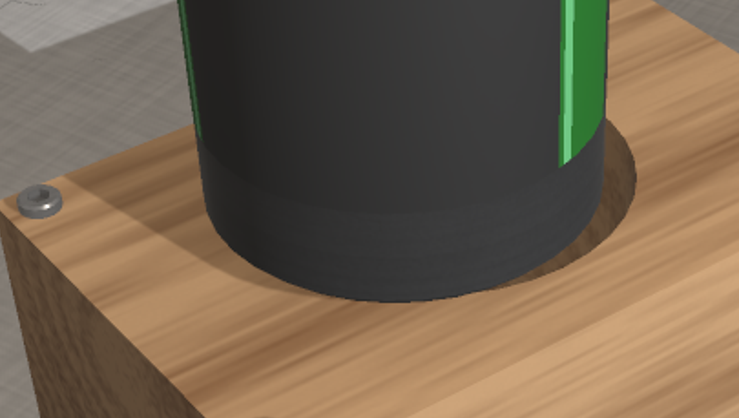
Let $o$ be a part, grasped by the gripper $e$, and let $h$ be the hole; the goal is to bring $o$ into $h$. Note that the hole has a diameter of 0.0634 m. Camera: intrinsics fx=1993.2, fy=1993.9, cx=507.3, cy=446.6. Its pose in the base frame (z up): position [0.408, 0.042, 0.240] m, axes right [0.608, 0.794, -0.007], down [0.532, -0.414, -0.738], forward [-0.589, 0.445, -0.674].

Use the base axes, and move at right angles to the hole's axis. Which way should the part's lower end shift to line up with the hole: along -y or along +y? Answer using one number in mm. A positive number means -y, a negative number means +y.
-9.0

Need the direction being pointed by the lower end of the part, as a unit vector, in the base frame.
[0.00, 0.00, -1.00]

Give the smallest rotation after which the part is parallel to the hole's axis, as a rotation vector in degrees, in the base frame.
[0, 0, 0]

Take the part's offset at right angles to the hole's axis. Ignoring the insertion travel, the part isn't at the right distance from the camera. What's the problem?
It's too close to the camera.

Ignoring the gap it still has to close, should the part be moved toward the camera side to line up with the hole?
No

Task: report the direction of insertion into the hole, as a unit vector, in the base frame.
[0.00, 0.00, -1.00]

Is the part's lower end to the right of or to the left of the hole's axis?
left

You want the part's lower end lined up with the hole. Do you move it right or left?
right

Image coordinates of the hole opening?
(438, 173)

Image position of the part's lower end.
(404, 187)

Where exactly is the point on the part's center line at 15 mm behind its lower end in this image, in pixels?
(400, 105)

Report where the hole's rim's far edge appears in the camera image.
(433, 68)

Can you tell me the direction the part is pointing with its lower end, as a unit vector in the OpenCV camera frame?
[0.01, 0.74, 0.67]

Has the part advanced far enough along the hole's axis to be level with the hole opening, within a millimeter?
no

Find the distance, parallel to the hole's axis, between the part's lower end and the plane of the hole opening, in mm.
3.0 mm

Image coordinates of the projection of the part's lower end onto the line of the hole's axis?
(438, 157)

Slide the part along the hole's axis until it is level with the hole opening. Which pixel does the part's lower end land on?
(405, 203)
